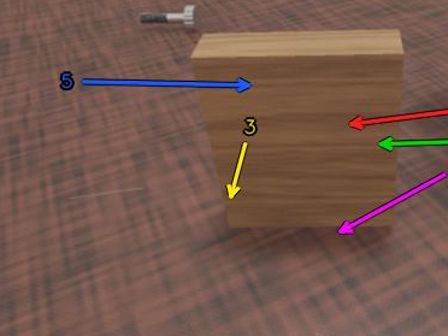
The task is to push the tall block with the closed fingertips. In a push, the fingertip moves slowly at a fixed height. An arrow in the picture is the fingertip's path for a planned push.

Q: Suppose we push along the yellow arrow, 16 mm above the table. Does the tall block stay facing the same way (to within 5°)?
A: No

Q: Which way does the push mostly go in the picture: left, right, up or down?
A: down

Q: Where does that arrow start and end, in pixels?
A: From (245, 143) to (231, 196)
